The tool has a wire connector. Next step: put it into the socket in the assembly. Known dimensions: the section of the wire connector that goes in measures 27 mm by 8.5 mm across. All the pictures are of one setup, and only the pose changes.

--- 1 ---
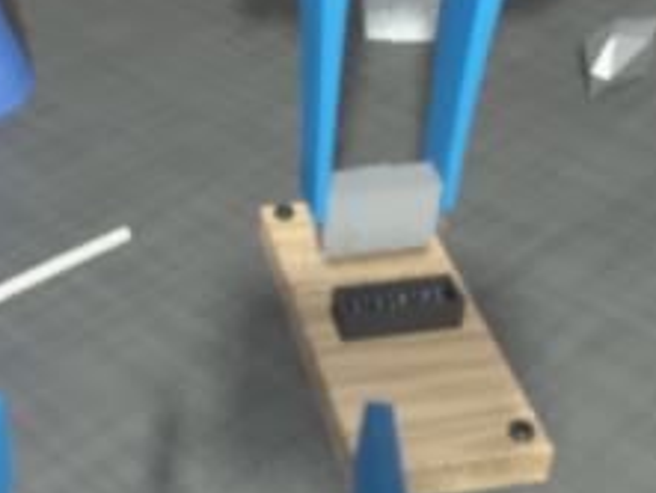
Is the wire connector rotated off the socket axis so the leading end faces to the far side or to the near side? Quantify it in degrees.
1 deg to the far side

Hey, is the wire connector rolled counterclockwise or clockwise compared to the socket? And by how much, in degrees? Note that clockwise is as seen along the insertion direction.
0 deg

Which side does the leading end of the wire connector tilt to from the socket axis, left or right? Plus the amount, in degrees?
0 deg

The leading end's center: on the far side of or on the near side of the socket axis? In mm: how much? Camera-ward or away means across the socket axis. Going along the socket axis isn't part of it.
2.4 mm to the far side

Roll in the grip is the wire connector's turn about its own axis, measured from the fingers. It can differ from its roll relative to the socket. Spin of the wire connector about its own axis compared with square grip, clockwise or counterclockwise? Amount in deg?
0 deg

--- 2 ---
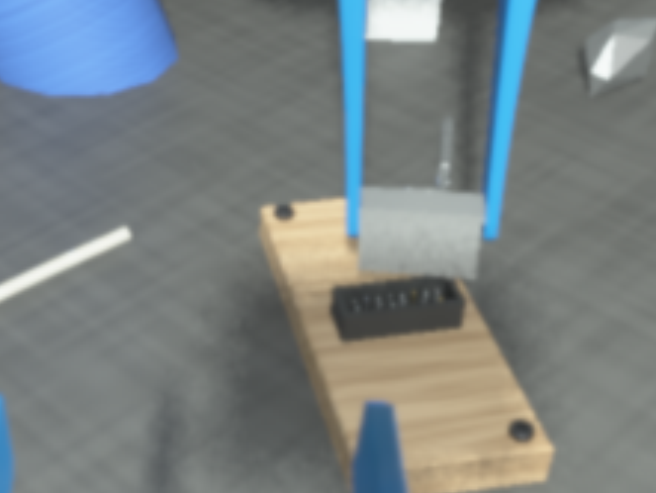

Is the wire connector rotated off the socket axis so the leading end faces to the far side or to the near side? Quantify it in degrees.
0 deg

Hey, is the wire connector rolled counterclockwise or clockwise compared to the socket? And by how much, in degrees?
22 deg clockwise

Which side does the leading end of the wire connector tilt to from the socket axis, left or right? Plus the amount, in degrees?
3 deg right

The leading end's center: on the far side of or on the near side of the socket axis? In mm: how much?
2.6 mm to the near side

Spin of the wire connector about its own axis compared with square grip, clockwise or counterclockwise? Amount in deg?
5 deg clockwise

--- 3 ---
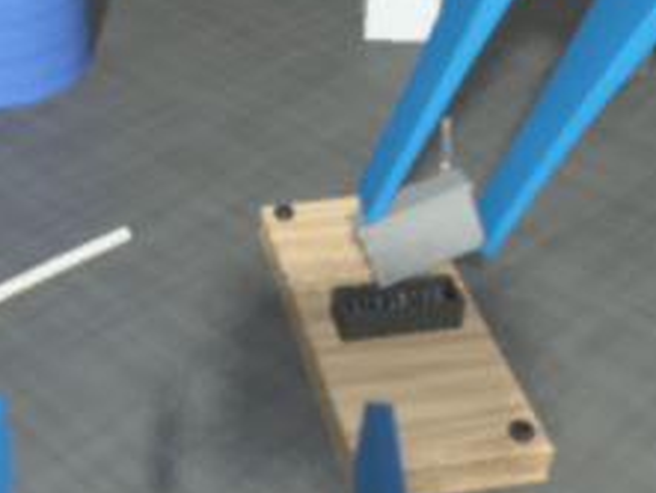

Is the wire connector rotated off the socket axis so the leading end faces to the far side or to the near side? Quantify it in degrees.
1 deg to the near side

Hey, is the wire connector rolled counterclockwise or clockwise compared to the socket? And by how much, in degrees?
0 deg

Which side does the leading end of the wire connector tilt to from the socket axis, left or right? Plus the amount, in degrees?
22 deg right

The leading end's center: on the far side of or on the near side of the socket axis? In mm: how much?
6.1 mm to the far side

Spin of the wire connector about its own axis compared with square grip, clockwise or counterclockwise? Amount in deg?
2 deg counterclockwise

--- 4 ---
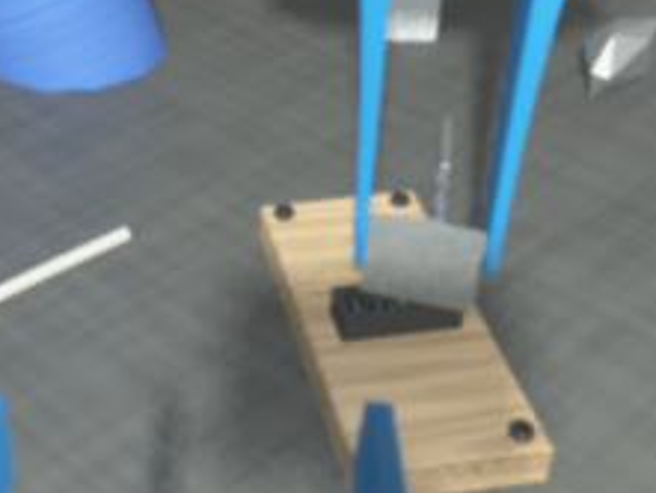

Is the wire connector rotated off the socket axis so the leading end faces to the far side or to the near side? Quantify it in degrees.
0 deg

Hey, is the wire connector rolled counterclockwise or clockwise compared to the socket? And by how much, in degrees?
29 deg clockwise

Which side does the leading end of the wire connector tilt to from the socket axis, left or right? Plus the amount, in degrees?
0 deg

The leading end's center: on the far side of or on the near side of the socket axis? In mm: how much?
1.8 mm to the far side

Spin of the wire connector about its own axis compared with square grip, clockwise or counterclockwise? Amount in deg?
13 deg clockwise

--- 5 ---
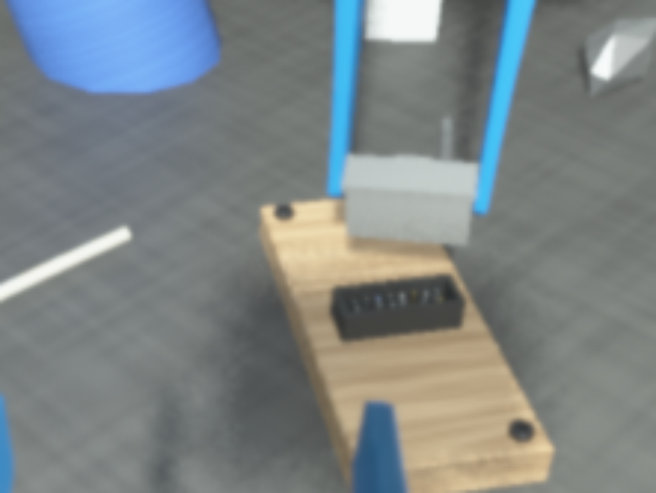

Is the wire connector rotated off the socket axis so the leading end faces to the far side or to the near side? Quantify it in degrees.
16 deg to the far side

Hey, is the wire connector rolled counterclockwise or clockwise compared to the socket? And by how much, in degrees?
23 deg clockwise

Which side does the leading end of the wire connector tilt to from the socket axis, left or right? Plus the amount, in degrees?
3 deg right

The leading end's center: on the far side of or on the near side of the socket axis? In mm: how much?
5.0 mm to the near side

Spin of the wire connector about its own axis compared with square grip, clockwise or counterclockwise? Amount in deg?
0 deg

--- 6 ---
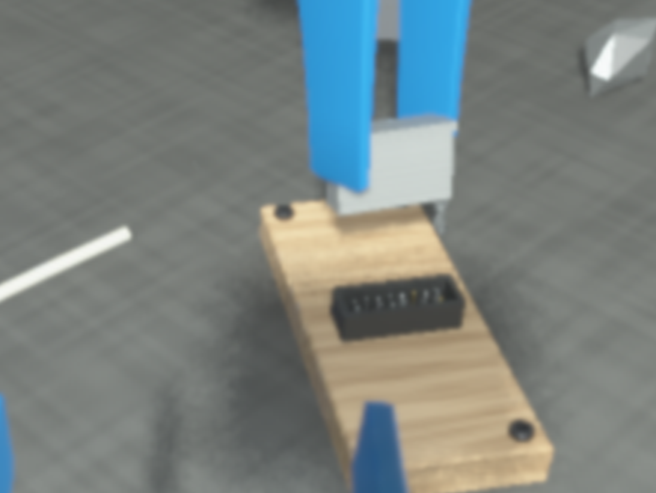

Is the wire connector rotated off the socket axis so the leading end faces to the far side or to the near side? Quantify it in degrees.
15 deg to the near side

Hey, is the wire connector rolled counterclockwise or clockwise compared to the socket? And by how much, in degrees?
5 deg counterclockwise

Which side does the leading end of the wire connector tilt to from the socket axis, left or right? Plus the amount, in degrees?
6 deg right

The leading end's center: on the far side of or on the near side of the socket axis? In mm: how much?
1.3 mm to the near side

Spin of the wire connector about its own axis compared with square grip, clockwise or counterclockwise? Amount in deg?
27 deg clockwise

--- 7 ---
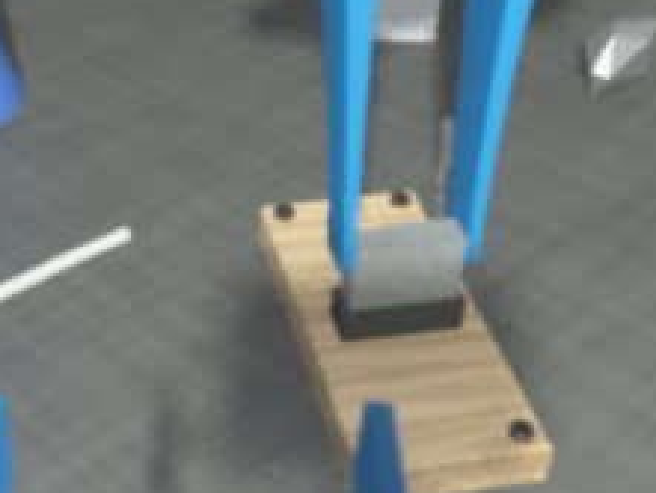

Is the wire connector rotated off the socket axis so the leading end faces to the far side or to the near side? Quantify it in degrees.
0 deg

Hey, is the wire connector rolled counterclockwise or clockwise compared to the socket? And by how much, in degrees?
0 deg

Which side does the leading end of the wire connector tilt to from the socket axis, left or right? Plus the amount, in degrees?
0 deg

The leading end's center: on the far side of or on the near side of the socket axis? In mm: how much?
0.0 mm

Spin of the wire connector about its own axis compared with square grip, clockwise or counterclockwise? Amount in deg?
0 deg

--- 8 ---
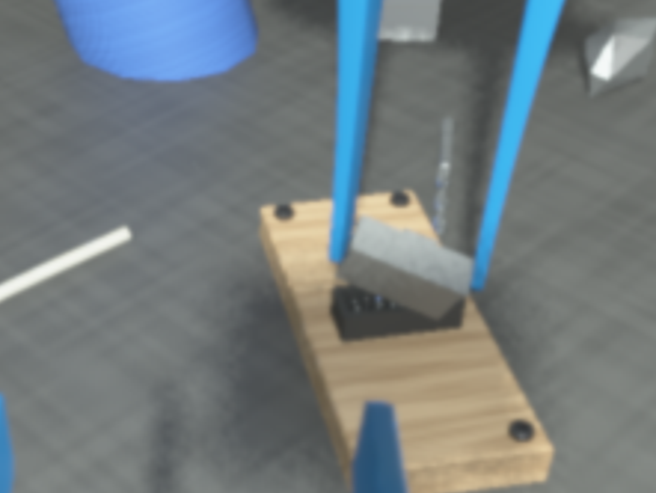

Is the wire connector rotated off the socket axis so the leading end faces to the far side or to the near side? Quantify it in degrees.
28 deg to the far side

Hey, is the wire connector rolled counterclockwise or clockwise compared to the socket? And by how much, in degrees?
28 deg clockwise

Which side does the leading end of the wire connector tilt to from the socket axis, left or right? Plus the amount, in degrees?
15 deg left

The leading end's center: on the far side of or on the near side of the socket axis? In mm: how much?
3.6 mm to the near side

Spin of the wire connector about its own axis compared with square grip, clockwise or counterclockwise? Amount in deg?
4 deg clockwise
